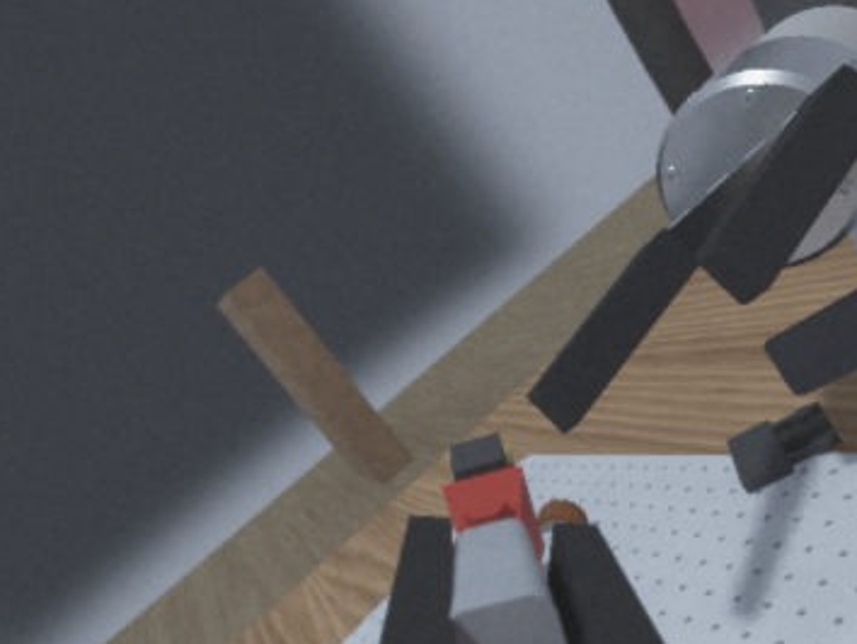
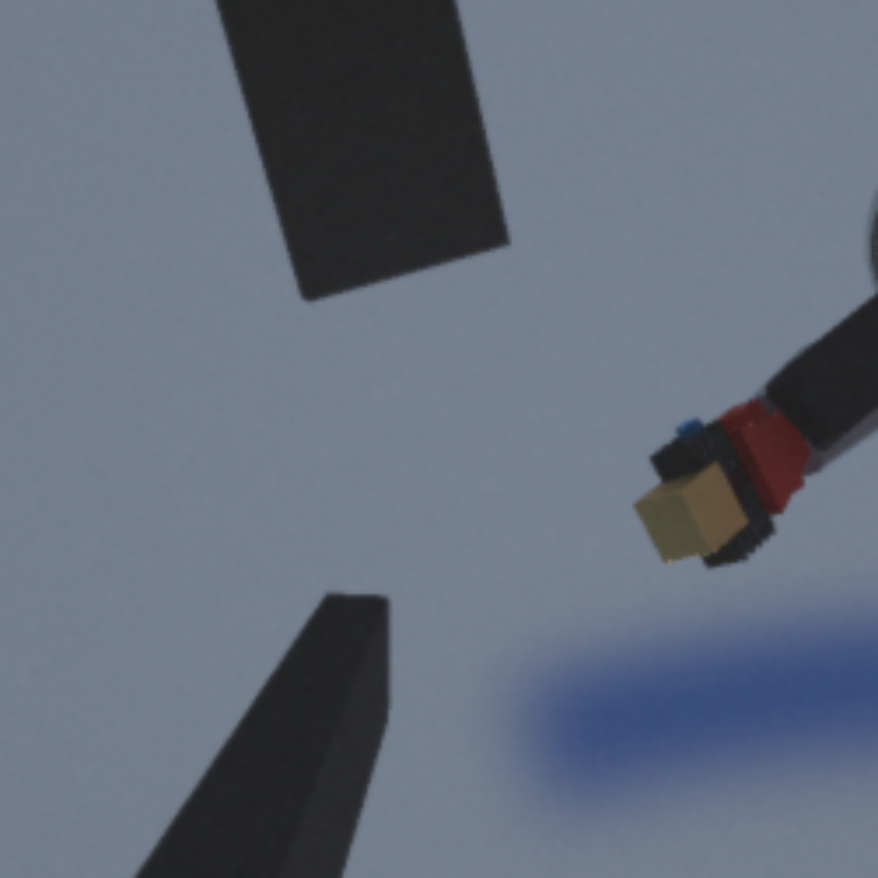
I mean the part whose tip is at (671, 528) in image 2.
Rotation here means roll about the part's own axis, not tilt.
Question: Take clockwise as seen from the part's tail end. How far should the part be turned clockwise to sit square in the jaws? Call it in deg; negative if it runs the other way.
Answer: 19.5
